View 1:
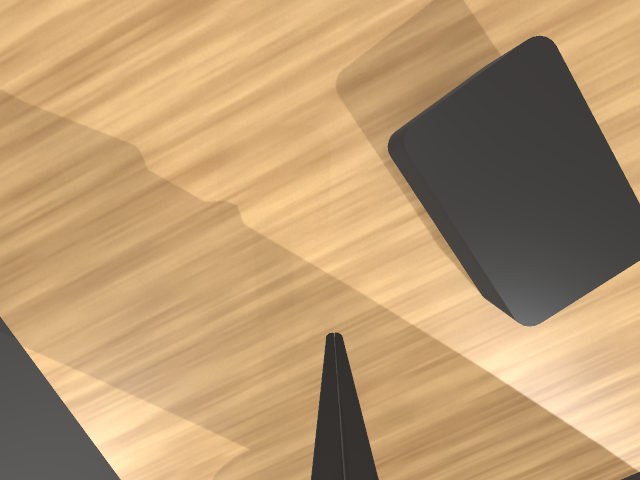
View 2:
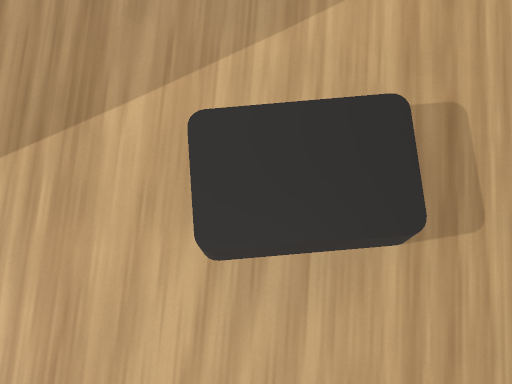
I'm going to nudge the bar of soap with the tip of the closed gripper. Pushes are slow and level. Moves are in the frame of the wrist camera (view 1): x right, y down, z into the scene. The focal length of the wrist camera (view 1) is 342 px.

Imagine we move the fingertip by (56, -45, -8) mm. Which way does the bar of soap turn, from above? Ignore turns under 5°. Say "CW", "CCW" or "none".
none

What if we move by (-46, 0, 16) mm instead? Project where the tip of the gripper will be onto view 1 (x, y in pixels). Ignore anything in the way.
(221, 324)

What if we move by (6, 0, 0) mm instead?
(351, 335)

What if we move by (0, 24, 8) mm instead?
(333, 391)
